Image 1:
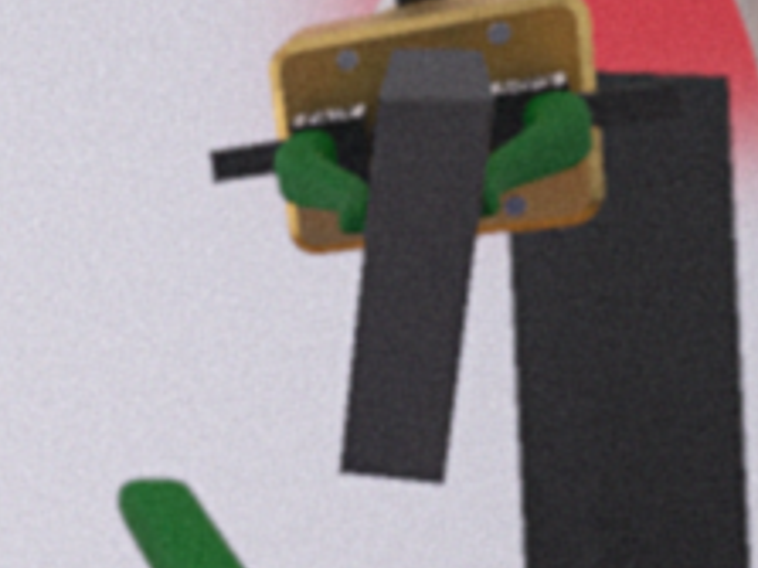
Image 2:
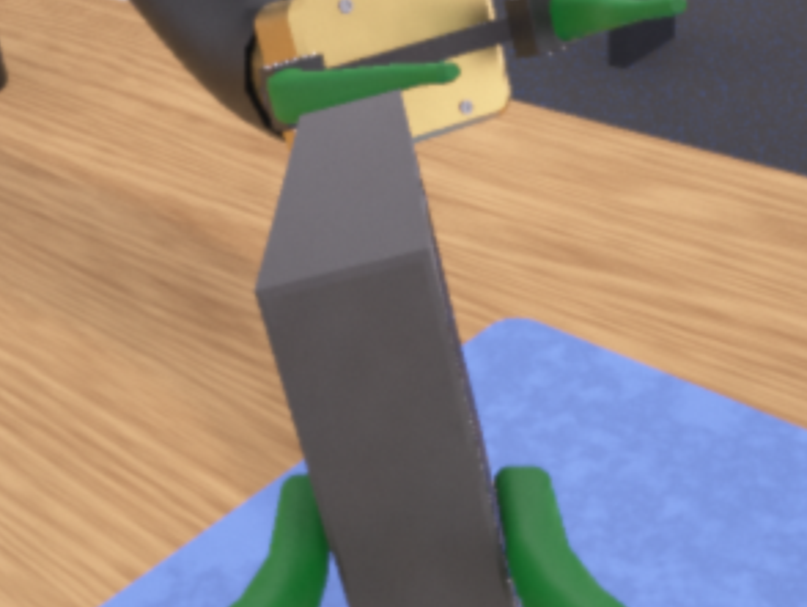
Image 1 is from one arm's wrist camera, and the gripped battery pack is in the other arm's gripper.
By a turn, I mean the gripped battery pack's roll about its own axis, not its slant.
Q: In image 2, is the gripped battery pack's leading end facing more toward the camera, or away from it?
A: Away
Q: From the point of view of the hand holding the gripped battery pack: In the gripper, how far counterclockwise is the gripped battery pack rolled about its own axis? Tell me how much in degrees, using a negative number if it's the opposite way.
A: +11
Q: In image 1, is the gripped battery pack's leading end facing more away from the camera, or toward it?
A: Toward
